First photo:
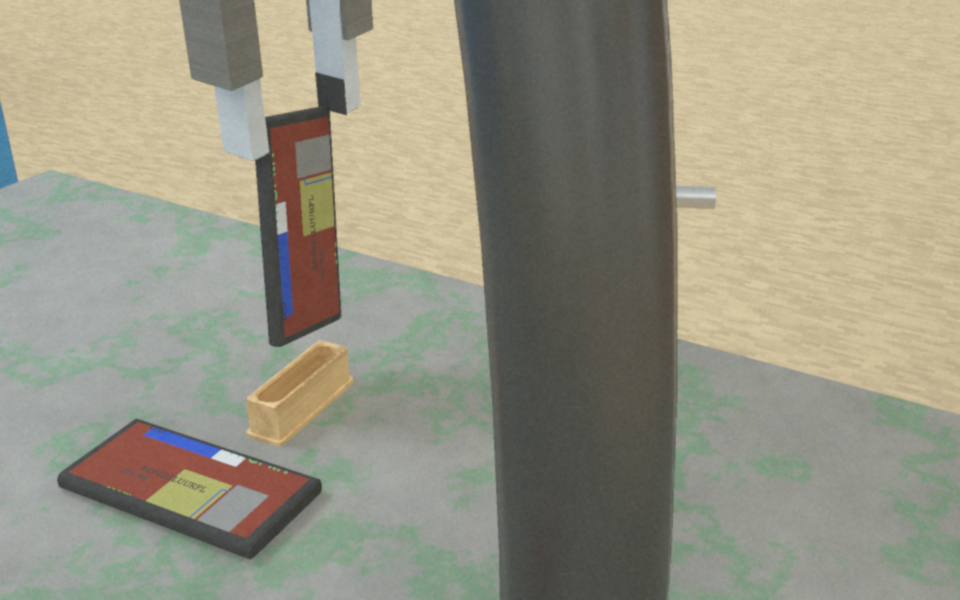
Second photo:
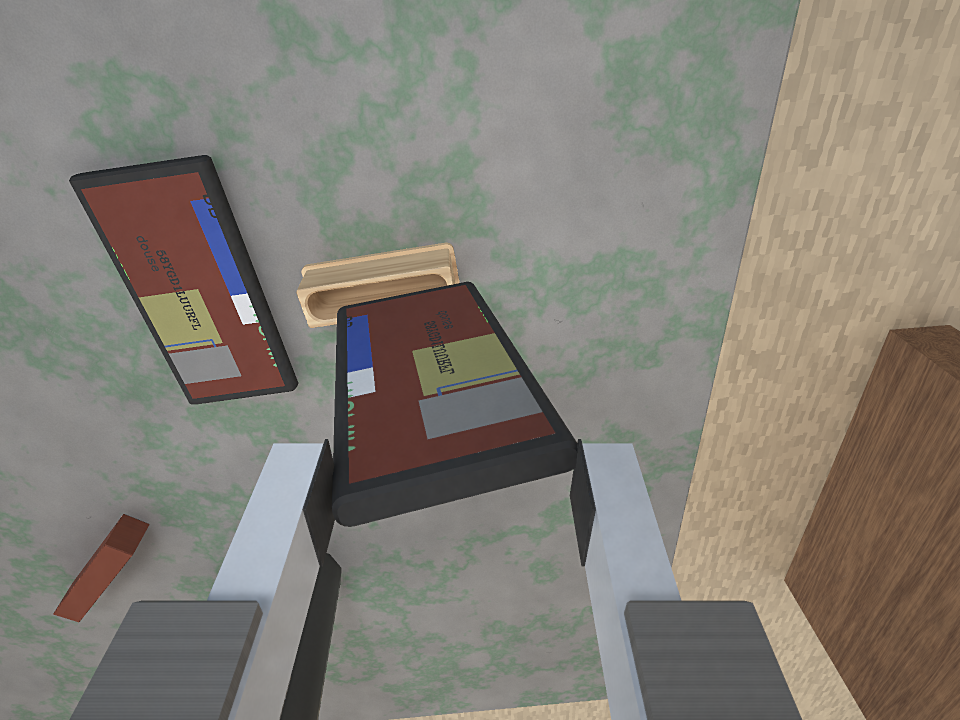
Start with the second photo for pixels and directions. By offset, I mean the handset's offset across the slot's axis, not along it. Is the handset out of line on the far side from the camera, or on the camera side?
On the camera side, 9.2 mm.

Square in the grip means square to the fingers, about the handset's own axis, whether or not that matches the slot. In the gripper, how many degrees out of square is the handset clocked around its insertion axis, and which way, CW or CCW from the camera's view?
7° CCW

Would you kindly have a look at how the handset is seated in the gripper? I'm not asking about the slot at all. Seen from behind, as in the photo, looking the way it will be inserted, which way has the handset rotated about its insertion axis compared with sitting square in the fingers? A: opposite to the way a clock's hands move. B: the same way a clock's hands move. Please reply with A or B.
A

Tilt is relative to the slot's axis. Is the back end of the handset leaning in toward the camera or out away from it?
toward

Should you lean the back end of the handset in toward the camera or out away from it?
away

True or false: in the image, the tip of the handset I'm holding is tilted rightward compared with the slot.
False

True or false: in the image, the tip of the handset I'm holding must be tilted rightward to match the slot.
True

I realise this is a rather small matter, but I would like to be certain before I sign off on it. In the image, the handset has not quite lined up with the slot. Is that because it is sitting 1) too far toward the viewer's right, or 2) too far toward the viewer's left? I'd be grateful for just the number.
1

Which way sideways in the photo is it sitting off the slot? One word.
right

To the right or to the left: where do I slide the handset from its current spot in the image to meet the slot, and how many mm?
To the left, 13.7 mm
